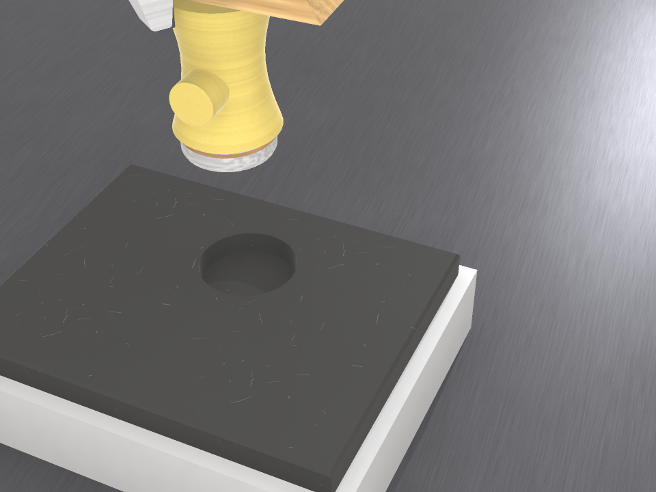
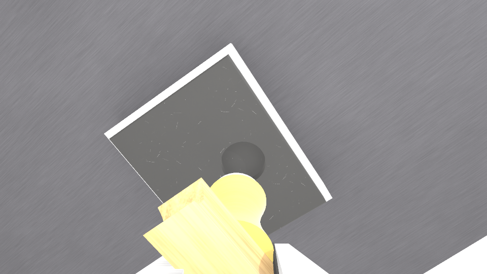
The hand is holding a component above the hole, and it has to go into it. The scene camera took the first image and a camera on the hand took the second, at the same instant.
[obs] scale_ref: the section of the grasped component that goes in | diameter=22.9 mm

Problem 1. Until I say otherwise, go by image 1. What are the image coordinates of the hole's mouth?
(247,263)
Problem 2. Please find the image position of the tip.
(229,146)
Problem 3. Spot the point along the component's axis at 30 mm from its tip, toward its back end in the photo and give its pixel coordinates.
(221,31)
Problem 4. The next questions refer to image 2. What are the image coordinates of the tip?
(236,195)
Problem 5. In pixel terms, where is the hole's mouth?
(243,163)
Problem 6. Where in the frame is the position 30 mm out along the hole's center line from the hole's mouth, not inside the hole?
(243,186)
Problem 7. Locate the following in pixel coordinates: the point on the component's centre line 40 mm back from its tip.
(233,253)
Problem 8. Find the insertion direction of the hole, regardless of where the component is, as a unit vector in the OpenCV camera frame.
[0.00, -0.29, 0.96]
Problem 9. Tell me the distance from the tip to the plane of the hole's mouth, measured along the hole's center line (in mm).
37.7 mm
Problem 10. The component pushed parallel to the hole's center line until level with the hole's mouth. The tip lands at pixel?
(238,163)
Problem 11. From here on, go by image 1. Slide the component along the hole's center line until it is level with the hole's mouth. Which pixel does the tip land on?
(238,268)
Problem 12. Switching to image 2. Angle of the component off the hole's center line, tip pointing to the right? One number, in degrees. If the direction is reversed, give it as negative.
0
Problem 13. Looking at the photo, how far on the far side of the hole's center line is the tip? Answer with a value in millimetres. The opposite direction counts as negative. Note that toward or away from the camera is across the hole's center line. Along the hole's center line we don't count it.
0.5
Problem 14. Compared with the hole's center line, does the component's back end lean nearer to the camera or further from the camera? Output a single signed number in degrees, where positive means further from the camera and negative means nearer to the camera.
0
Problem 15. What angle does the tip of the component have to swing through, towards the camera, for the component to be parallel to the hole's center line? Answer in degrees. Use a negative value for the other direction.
0
